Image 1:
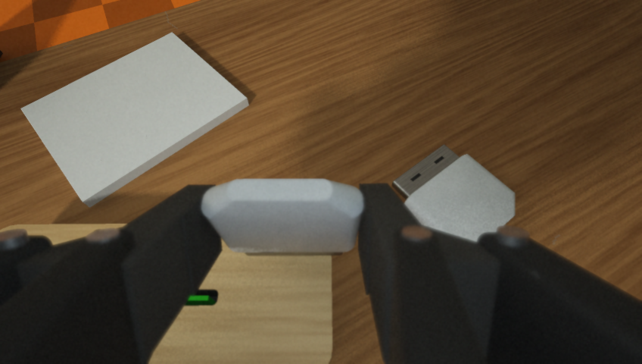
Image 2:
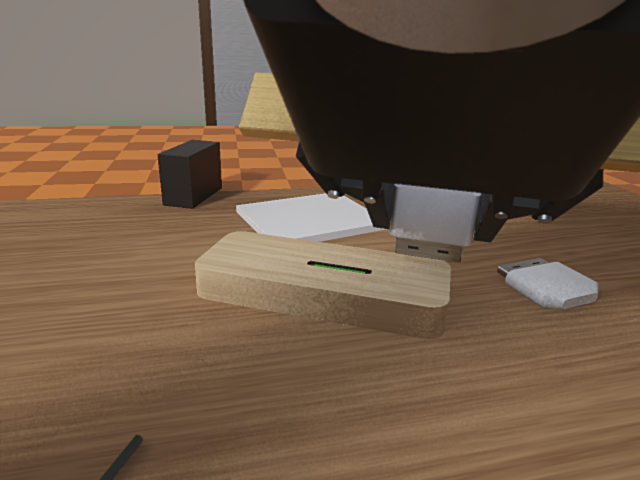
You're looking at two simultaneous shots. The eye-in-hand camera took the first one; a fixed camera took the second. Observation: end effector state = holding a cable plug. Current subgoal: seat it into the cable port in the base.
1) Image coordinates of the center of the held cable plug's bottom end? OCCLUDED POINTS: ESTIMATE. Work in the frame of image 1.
[294, 248]
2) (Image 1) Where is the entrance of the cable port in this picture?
[167, 297]
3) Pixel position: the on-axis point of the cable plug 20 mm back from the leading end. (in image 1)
[288, 224]
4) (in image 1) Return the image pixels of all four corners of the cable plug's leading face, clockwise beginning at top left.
[246, 242], [343, 241], [343, 255], [244, 256]
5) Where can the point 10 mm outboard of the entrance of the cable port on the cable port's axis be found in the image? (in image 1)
[154, 289]
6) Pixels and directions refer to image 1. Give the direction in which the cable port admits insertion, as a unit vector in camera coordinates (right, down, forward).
[0.01, 0.51, 0.86]
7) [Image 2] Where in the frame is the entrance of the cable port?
[339, 267]
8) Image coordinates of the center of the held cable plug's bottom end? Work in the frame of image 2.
[427, 256]
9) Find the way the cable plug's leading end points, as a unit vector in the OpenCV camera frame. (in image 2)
[-0.03, 0.90, 0.43]
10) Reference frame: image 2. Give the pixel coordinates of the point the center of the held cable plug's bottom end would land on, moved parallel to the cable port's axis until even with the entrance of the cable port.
[425, 267]
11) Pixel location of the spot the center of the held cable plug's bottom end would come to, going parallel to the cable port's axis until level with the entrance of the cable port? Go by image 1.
[295, 255]
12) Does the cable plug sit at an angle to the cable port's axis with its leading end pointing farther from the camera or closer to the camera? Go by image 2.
farther
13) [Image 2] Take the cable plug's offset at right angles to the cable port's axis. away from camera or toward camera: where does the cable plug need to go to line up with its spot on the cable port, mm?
toward camera, 9.3 mm
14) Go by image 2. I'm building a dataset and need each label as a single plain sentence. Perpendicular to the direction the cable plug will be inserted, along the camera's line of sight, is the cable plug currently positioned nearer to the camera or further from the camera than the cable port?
It is positioned further from the camera.
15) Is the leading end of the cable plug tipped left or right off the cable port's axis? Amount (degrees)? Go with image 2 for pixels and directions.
0 deg
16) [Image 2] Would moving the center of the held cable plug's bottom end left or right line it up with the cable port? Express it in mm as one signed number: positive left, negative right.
41.1
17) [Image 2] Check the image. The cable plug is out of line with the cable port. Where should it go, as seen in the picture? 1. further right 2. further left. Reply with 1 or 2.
2
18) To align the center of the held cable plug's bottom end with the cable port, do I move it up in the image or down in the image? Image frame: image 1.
down
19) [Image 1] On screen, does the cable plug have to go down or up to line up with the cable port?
Down
